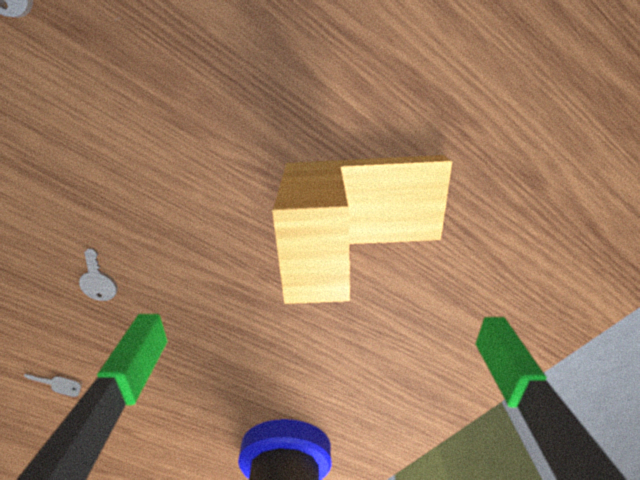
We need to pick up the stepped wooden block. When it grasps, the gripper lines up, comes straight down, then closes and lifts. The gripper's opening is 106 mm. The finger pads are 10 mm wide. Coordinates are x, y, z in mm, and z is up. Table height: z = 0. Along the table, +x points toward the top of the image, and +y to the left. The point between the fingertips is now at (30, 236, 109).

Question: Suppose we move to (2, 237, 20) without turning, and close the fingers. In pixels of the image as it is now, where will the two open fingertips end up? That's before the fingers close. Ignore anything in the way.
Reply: (232, 257) and (406, 258)

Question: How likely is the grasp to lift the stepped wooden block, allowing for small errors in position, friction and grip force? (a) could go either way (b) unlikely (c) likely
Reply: a

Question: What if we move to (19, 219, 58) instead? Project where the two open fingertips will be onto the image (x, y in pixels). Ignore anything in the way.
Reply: (247, 269) and (463, 272)

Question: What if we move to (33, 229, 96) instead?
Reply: (195, 296) and (484, 298)

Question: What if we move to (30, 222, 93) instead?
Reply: (220, 297) and (497, 300)
